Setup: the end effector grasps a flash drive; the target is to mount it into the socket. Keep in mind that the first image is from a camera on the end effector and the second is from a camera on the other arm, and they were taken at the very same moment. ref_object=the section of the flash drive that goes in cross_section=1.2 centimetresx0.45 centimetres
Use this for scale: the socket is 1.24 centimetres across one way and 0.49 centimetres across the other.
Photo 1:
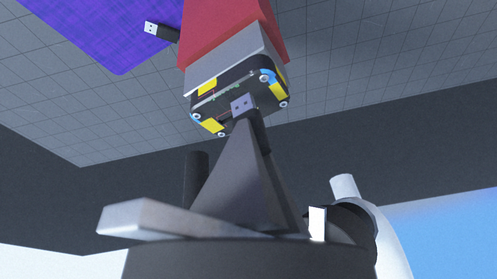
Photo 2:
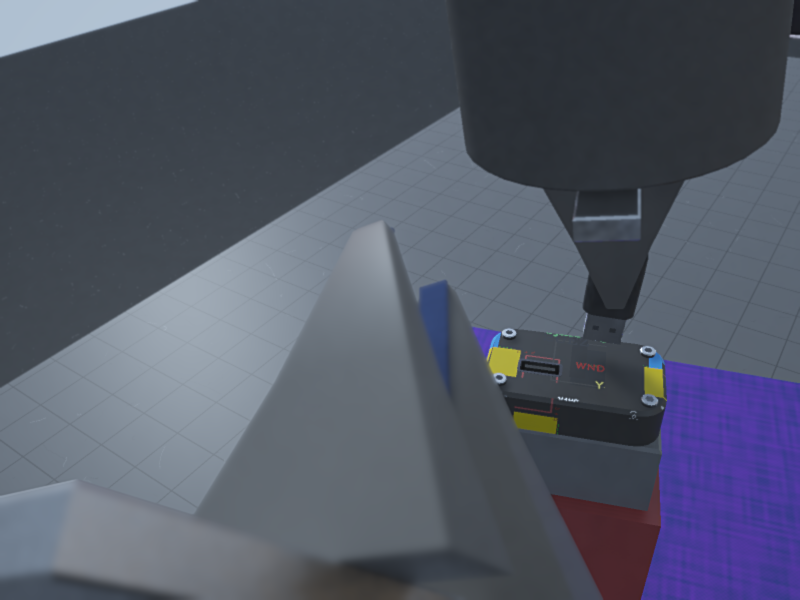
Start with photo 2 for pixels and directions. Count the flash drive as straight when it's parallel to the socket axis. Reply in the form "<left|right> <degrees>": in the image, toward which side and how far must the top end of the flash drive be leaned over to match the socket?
left 2.7
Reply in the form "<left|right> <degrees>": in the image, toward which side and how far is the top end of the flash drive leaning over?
right 2.7
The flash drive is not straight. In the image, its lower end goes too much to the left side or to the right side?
left
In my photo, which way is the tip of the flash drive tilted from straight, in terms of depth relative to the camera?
Away from the camera
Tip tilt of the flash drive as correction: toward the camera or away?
As correction, the tip should be tilted 4.2° toward the camera.
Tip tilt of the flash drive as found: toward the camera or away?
As found, the tip is tilted 4.2° away from the camera.
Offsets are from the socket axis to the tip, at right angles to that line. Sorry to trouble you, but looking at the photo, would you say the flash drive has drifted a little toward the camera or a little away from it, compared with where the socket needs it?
away
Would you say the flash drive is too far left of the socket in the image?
No
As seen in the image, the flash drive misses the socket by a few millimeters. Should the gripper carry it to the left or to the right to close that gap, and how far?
To the left, 18.0 mm
